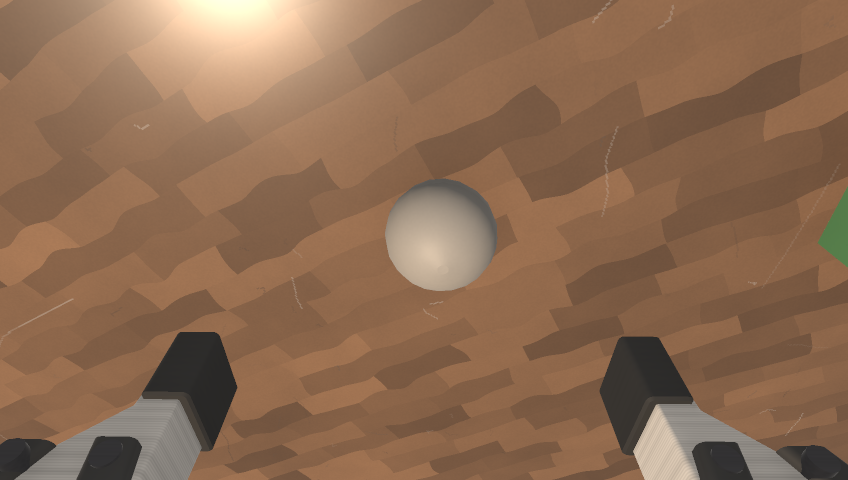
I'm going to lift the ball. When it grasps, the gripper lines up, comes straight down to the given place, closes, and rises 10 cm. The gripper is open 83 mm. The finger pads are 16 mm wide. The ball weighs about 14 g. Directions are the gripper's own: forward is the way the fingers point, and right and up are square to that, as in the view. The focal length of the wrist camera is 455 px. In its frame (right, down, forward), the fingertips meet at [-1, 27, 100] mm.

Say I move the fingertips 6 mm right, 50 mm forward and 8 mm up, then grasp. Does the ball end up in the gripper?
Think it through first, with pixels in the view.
Open fingertips: [302, 212] and [578, 216]
Their height above the table: 20 mm
Way in: clear.
The fingers overlap it by 15 mm from their tips.
Width at the pads: 33 mm
Once gripped, the pads press on it about 15° from head-on.
Weight: about 14 g
Center of mass: [441, 235], 9 mm horizontally from the middle of where it's gripped
The pads can hold that.
Answer: Yes

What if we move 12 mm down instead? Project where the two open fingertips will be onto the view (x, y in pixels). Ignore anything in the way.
[241, 394] and [595, 397]

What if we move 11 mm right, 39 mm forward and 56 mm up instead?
[286, 52] and [662, 58]

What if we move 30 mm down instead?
[256, 440] and [578, 443]

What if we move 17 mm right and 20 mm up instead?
[293, 291] and [719, 296]

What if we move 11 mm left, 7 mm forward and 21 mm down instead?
[216, 394] and [537, 397]

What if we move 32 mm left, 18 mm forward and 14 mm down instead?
[146, 342] and [455, 345]
